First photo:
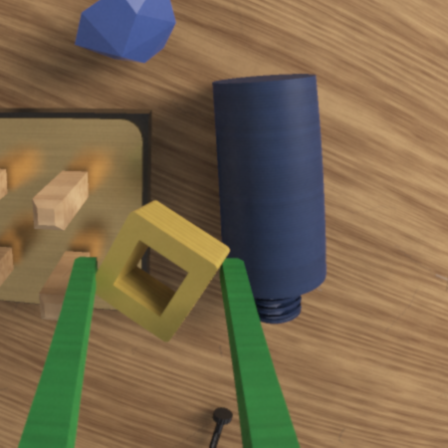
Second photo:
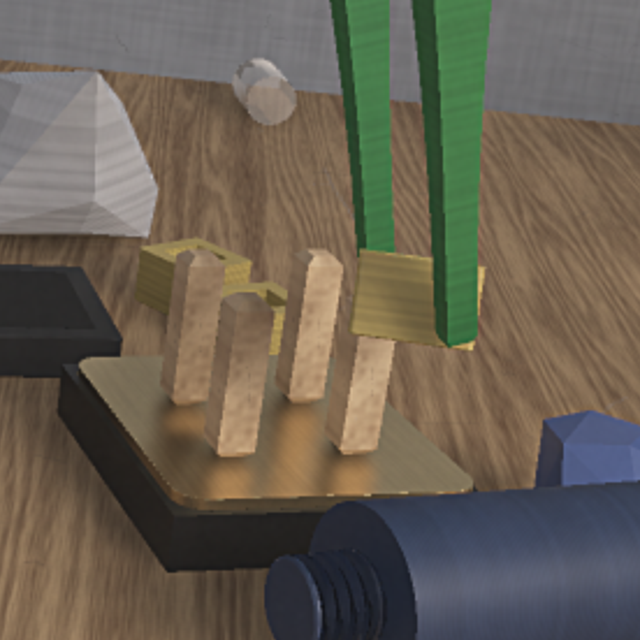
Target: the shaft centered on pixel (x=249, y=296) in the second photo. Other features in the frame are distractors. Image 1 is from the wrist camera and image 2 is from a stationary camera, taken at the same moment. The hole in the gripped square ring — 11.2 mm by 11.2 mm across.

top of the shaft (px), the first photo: [52, 310]
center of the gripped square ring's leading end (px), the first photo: [170, 260]
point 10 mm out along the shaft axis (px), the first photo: [40, 332]
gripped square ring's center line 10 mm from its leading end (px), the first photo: [155, 273]
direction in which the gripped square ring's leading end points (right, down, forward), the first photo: [0.32, -0.12, 0.94]
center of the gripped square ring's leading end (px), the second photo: [408, 338]
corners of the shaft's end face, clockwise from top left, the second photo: [235, 292], [255, 292], [264, 300], [243, 300]
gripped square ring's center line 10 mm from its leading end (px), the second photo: [417, 278]
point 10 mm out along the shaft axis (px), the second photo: [257, 242]
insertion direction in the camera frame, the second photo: [-0.07, 0.94, 0.33]
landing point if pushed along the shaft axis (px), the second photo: [405, 354]
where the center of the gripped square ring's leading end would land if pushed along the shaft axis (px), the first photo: [170, 255]
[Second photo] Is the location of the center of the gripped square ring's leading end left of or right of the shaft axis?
right
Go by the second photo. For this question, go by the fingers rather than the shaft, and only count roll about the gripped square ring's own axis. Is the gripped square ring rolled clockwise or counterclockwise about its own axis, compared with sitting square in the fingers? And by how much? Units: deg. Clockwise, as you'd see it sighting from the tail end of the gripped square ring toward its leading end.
29.0 deg clockwise
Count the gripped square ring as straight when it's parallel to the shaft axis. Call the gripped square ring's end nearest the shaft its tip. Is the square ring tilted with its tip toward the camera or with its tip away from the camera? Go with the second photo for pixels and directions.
It's tilted 15.6° with its tip toward the camera.
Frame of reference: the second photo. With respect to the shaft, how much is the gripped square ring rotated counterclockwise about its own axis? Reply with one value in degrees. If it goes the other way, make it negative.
-27.6
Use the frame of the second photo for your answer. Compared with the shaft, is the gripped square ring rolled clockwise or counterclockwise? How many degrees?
27.6 deg clockwise
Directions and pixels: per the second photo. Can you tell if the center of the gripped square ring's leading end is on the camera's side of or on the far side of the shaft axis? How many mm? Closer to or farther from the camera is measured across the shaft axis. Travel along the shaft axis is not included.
17.5 mm to the camera's side
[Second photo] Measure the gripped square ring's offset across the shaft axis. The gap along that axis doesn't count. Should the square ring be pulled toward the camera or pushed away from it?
pushed
